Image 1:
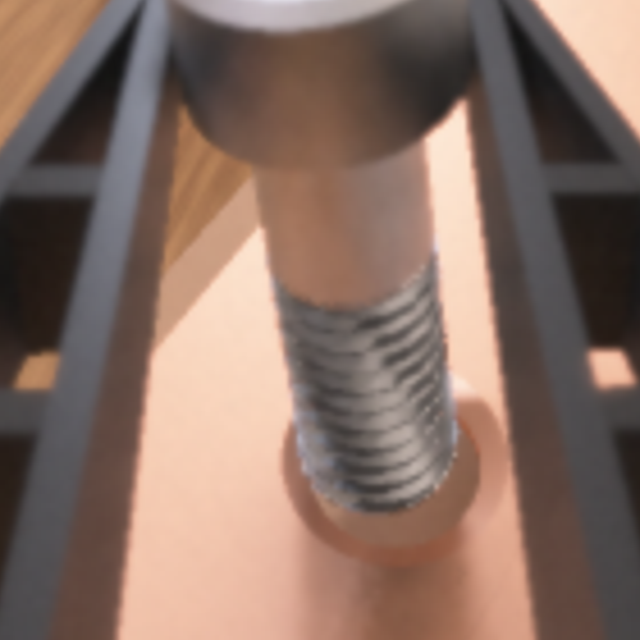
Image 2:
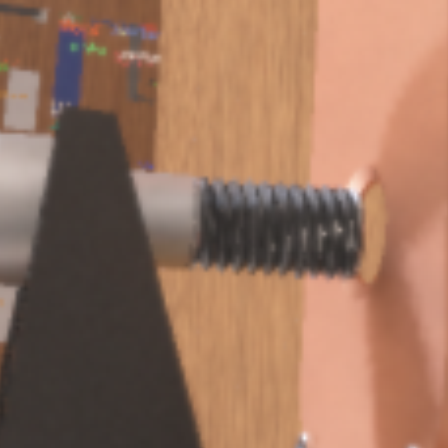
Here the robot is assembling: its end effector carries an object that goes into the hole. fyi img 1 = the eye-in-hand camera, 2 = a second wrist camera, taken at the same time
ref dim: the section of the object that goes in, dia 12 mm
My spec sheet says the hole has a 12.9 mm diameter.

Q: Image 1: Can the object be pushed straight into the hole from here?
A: No. Swing the object's back end 4 degrees to the right, pivoting on its tip. Move the object 1.1 mm to the right. Then push it straight in.
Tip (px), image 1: (379, 445)
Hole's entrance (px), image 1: (394, 454)
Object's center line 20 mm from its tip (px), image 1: (351, 244)
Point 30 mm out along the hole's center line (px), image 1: (384, 136)
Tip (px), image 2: (353, 234)
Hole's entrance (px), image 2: (360, 231)
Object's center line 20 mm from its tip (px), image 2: (193, 222)
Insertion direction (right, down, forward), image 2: [0.99, 0.13, 0.09]
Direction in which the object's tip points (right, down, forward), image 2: [1.00, 0.08, 0.05]
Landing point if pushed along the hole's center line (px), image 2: (357, 235)
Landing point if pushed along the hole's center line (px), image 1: (379, 450)
